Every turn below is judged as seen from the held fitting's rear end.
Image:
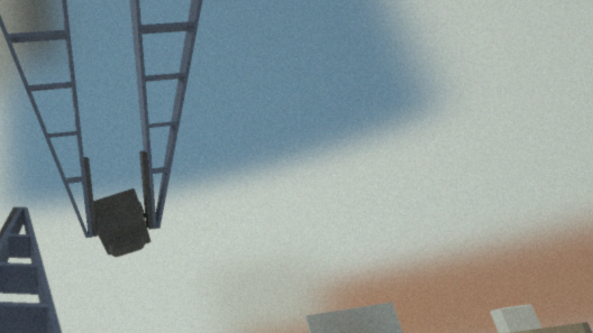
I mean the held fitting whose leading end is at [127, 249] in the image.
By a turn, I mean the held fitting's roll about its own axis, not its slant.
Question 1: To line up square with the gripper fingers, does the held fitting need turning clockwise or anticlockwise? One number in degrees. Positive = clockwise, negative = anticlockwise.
-16

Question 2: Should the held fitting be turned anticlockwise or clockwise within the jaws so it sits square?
Anticlockwise
